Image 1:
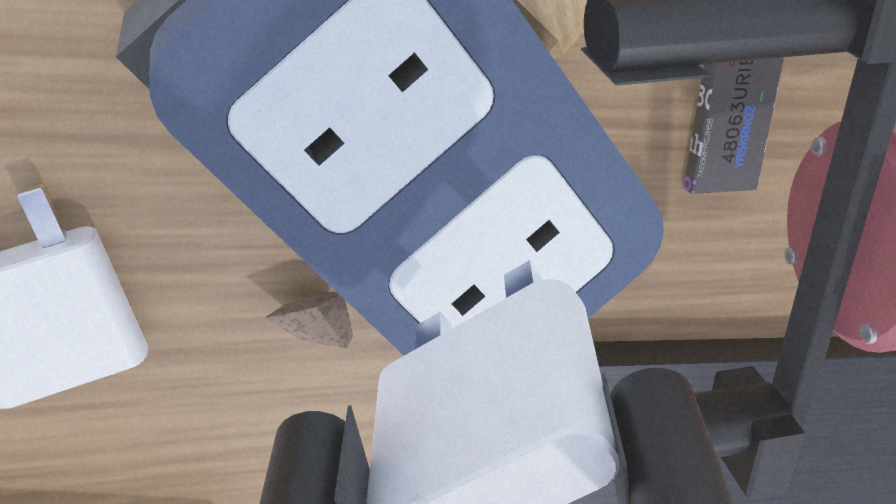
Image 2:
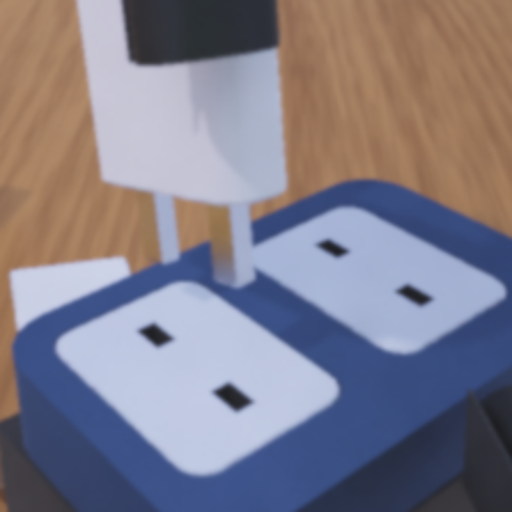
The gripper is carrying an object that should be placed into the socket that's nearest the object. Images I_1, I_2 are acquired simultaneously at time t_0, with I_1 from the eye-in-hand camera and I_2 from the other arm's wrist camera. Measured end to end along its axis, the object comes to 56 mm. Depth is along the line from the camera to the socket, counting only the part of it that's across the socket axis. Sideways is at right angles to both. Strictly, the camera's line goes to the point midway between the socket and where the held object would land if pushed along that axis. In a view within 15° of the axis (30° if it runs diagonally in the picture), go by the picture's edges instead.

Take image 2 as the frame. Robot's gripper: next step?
Swing the object's tail end 8° to the right and 16° toward the viewer, pivoting on its tip. Shift the object 11 mm toward the viewer. Then slide it straight in.
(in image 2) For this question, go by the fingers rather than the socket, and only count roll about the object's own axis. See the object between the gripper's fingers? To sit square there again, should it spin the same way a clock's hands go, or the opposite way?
It should spin the same way as a clock's hands, by 26°.
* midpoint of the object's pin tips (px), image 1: (477, 298)
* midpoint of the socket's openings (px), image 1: (505, 268)
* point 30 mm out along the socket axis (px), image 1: (558, 332)
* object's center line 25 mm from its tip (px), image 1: (480, 376)
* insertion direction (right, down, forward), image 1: [-0.29, -0.40, 0.87]
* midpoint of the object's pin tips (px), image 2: (196, 270)
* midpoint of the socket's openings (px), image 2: (192, 364)
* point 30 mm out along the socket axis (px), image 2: (197, 225)
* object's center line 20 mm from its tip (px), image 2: (184, 164)
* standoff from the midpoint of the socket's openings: 13 mm
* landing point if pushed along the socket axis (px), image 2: (194, 326)
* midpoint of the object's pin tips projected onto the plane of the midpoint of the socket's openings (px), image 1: (457, 271)
